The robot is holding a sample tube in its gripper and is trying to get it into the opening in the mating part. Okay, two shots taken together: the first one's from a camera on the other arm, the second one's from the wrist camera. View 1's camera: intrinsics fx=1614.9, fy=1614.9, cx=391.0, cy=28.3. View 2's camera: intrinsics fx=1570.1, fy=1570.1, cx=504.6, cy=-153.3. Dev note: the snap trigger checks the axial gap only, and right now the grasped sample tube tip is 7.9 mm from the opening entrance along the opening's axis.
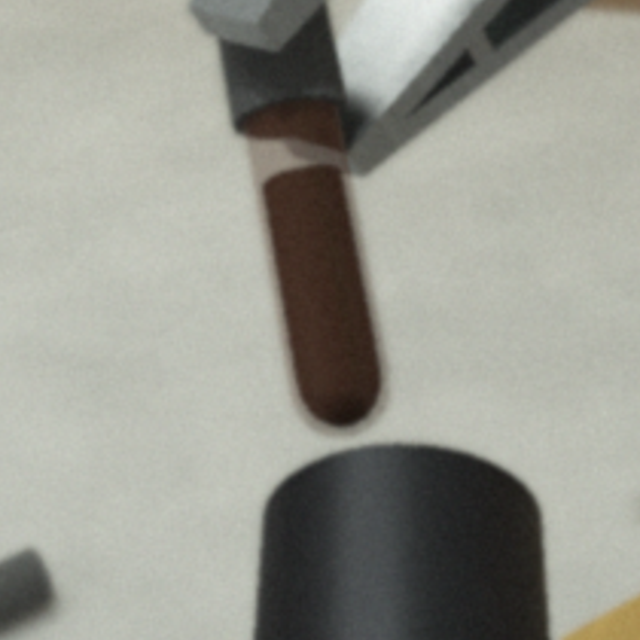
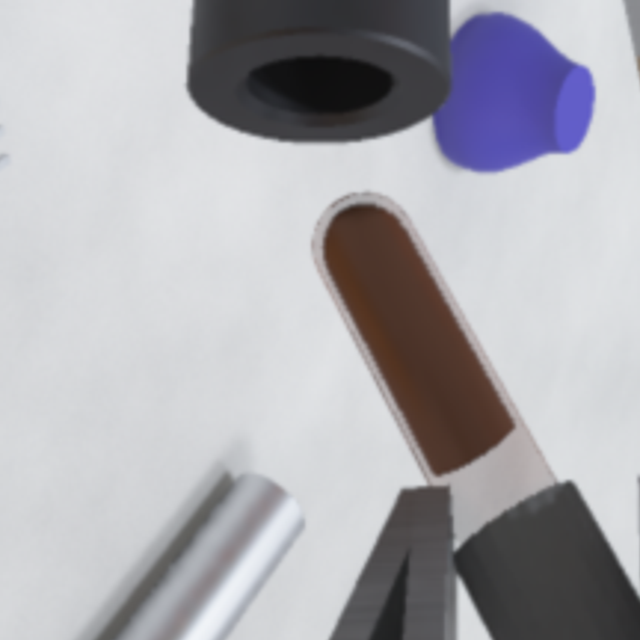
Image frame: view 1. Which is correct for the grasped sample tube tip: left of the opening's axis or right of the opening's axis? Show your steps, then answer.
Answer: Tip at (349, 435), opening at (402, 519)
Gap along the axis ≈ 7.9 mm
Pushed straight in, it lands at (346, 522)
Its miss has a component of 55.4 px left
Scale that way ≈ 12.87 px/mm
Offset = 55.4 / 12.87 = 4.3 mm
Final answer: left
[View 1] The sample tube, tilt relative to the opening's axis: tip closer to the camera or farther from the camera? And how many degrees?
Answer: farther, 25 degrees
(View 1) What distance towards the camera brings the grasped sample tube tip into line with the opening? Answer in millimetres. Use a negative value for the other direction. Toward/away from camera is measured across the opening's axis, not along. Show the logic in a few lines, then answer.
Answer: View 1: tip at (349, 435), opening at (402, 519)
View 2: tip at (341, 202), opening at (319, 92)
Let g be the gap along the axis, d the offset away from view 1's camera, and s the offset to the right in view 1
s ≈ -4.3 mm
In view 1 it looks 6.5 mm out along the axis: 0.86 g - 0.52 d - 0.01 s = 6.5
In view 2 it looks 1.9 mm across the axis (right is positive): -0.83 d - 0.55 s = 1.9
Solving: g = 7.8 mm, d = 0.6 mm
Final answer: 0.6
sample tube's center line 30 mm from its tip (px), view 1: (286, 96)
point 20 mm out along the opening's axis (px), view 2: (313, 337)
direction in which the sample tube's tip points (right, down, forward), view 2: [-0.50, -0.72, 0.49]
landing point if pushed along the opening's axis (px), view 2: (342, 112)
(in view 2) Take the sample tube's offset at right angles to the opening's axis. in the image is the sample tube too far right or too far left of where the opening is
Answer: too far right
